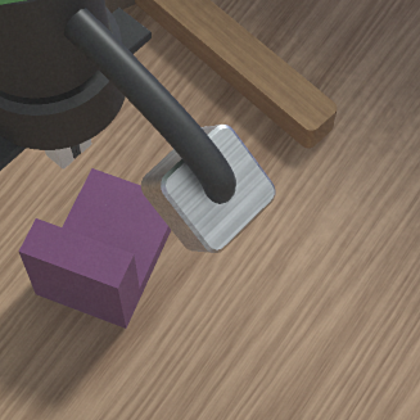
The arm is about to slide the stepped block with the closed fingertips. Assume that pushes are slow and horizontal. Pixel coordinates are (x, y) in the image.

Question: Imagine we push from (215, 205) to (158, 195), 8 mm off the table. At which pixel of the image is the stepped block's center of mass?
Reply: (95, 257)

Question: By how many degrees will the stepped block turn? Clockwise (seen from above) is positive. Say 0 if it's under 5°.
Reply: -21
